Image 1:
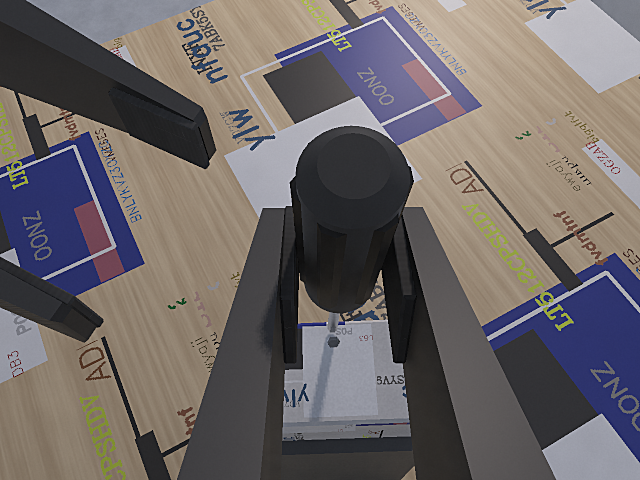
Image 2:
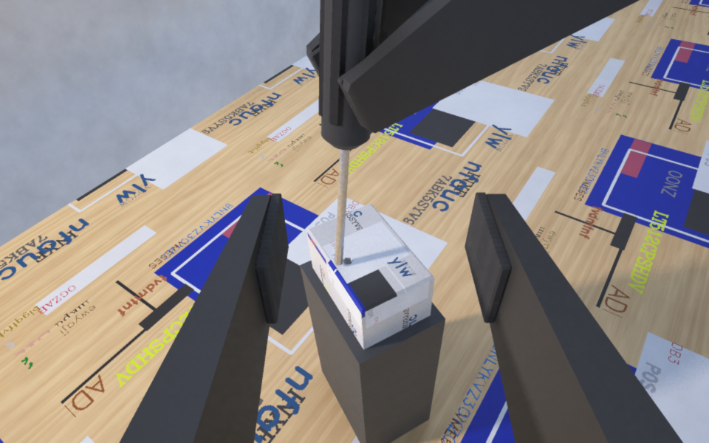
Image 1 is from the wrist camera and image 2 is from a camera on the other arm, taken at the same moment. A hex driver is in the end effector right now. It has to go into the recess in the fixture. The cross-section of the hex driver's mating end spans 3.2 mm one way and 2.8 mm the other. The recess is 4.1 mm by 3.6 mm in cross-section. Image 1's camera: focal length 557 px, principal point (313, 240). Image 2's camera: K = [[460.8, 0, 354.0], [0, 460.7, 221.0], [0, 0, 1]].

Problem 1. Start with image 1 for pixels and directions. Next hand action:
Swing the hex driver's tail end 2 degrees left and 8 degrees farther from the camera, pivoting on its bottom. Move the hex driver 4 mm closer to the camera. Then guide it straight in.
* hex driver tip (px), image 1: (332, 328)
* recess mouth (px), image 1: (333, 342)
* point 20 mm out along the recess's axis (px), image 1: (332, 320)
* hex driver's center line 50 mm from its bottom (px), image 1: (337, 288)
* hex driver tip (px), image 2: (338, 263)
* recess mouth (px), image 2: (347, 260)
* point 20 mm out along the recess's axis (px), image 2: (344, 226)
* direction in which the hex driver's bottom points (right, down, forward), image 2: [-0.06, 0.77, 0.63]
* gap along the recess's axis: 1 mm
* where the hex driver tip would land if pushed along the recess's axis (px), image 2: (338, 265)
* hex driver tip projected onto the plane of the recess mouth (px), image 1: (332, 329)
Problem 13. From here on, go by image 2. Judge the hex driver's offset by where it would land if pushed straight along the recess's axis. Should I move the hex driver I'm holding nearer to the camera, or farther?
I should move it farther.
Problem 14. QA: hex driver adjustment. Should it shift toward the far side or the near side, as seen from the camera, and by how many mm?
Far side, 2 mm
